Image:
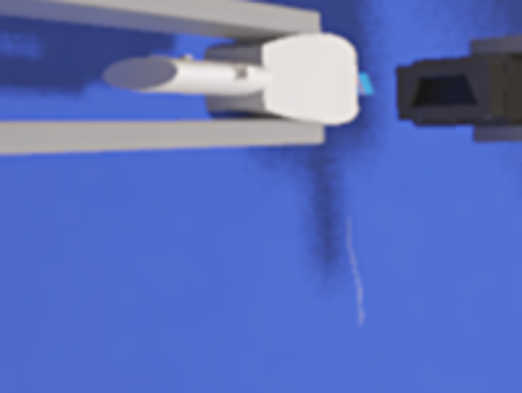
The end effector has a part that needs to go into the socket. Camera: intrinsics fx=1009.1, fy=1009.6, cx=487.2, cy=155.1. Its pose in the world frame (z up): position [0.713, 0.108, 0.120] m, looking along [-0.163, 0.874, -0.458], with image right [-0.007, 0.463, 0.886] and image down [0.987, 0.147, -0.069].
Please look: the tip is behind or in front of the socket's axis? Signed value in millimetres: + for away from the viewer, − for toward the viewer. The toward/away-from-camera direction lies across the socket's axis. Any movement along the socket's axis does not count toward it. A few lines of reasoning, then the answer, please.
Tip at (345,85), socket at (441,91)
Gap along the axis ≈ 22.8 mm
Pushed straight in, it lands at (415,87)
Its miss has a component of 26.6 px away from the viewer
Scale that way ≈ 4.75 px/mm
Offset = 26.6 / 4.75 = 5.6 mm
=> +5.6
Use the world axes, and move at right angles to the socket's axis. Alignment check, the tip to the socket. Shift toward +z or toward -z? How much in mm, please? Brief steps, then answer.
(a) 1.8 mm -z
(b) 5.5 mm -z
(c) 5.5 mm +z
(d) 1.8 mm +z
Move toward the bottom of the picture ≈ 0.5 mm, along [0.97, 0.19, -0.12]
Move away from the viewer ≈ -5.6 mm, along [-0.12, -0.05, -0.99]
z: 0.5 × -0.12 + -5.6 × -0.99 = 5.5 mm
=> c
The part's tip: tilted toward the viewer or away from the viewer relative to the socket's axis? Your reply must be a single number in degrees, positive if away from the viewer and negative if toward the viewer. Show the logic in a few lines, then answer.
Tip at (345,85)
30 mm back along its center line: (226,78)
If it were straight, that would be at (223,81)
The difference has a component of 2.2 px toward the viewer
At about 5.69 px/mm, that's 2.2 / 5.69 = 0.4 mm
Its rear end leans asin(0.4 / 30) = 1° that way, so its tip points away from the viewer
=> +1
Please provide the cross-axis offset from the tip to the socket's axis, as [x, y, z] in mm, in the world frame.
[1.2, 0.4, 5.5]
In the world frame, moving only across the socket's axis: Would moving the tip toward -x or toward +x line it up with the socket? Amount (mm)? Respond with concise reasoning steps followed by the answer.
Move toward the bottom of the picture ≈ 0.5 mm, along [0.97, 0.19, -0.12]
Move away from the viewer ≈ -5.6 mm, along [-0.12, -0.05, -0.99]
x: 0.5 × 0.97 + -5.6 × -0.12 = 1.2 mm
=> 1.2 mm +x
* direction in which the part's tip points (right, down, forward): [0.42, -0.03, 0.90]
